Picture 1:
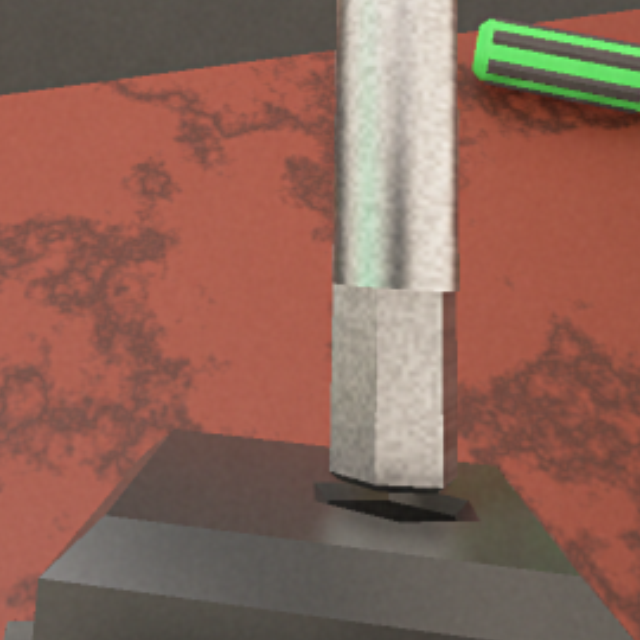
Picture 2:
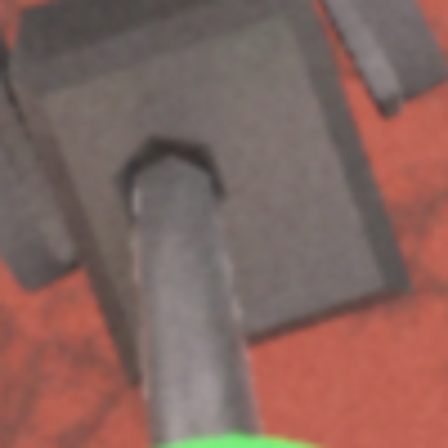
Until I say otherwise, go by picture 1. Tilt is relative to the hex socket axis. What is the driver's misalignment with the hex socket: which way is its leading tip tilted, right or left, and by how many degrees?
Right, 2 degrees
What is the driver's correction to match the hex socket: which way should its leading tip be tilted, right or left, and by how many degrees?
Left, 2 degrees
